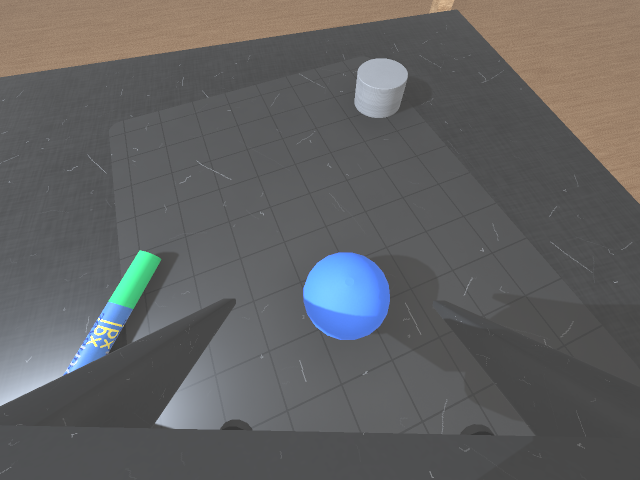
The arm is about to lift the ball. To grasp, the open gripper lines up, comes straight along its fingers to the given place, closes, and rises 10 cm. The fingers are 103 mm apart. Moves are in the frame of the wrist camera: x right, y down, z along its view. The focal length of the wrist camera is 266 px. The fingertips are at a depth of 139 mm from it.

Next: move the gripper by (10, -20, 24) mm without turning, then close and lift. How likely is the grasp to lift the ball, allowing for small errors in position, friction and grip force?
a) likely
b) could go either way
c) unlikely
c
